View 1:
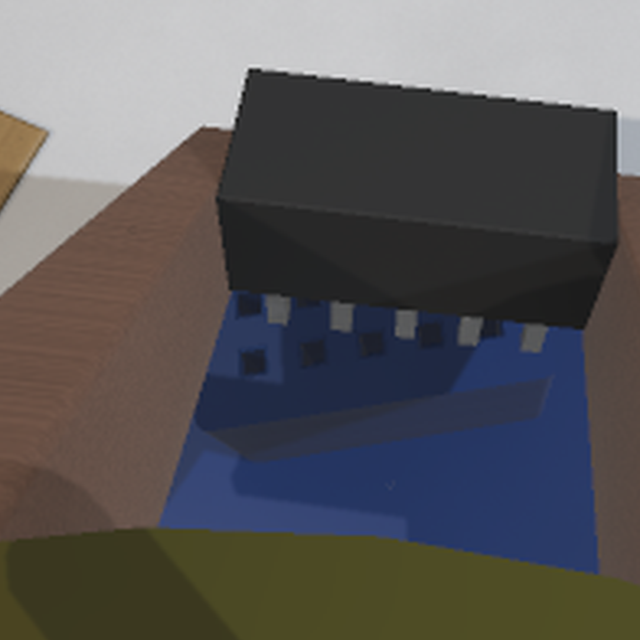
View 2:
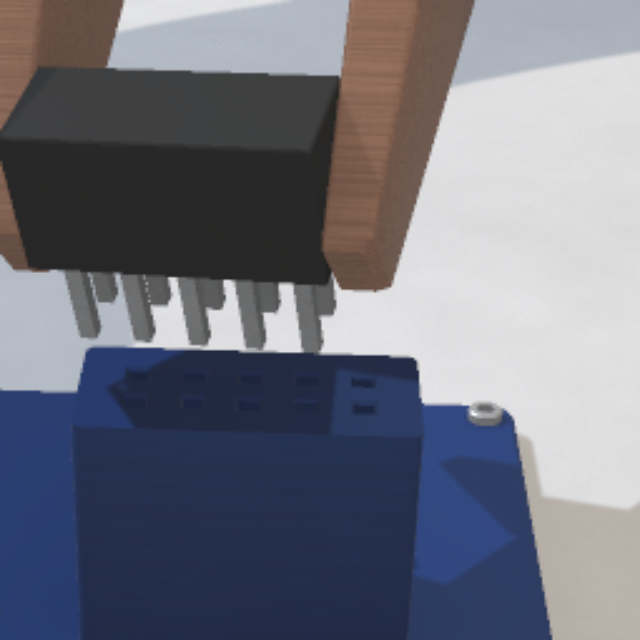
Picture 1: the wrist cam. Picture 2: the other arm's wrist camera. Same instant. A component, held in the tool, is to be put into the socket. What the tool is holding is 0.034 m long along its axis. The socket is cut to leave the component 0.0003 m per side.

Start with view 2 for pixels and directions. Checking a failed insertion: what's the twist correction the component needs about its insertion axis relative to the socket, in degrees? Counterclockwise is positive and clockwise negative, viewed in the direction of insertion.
13°
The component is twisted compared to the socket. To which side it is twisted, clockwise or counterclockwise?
Clockwise
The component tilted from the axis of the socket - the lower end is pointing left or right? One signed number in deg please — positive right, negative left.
8
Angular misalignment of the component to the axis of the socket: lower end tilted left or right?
right
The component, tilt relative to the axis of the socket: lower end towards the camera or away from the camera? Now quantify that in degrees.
away, 12°
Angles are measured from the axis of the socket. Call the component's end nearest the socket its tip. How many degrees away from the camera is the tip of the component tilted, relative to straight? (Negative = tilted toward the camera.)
12°
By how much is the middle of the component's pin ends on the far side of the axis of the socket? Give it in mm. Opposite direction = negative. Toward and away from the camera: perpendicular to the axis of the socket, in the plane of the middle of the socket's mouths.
1.6
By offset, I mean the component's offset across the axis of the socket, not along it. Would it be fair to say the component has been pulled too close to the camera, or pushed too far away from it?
pushed
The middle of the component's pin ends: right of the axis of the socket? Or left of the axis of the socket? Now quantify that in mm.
left, 6.0 mm
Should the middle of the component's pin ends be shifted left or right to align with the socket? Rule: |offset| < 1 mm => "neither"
right
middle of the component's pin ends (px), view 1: (408, 300)
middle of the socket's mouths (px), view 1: (367, 313)
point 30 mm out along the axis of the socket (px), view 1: (343, 253)
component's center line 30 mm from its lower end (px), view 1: (423, 172)
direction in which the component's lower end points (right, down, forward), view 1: [-0.09, 0.62, 0.78]
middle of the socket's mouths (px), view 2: (250, 390)
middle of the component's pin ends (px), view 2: (208, 321)
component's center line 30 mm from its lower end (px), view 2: (173, 134)
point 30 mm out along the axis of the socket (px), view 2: (253, 187)
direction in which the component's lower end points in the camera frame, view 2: [0.10, 0.68, 0.72]
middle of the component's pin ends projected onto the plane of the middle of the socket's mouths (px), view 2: (207, 384)
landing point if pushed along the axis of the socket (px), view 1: (412, 317)
